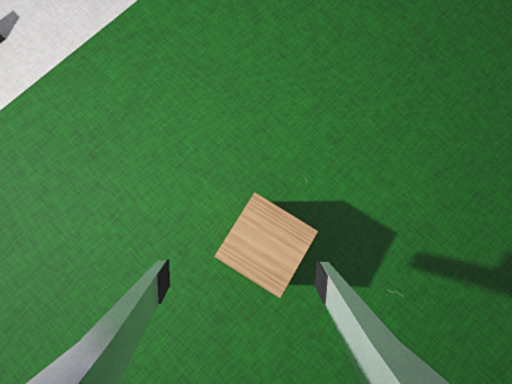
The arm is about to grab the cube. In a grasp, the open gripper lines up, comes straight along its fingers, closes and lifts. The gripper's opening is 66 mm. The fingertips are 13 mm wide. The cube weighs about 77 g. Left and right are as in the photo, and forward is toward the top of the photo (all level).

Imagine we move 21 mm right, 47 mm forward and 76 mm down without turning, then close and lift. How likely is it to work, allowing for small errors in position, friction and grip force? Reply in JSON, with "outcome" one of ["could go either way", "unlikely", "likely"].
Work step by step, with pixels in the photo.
Open fingertips: [228, 193] and [315, 194]
Their height above the table: 33 mm
Way in: clear.
The fingers overlap it by 21 mm from their tips.
They meet a corner or a slope.
That's too steep for friction to hold.
Answer: {"outcome": "unlikely"}

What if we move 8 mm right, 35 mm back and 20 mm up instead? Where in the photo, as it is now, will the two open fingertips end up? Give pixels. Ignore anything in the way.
[173, 379] and [355, 378]
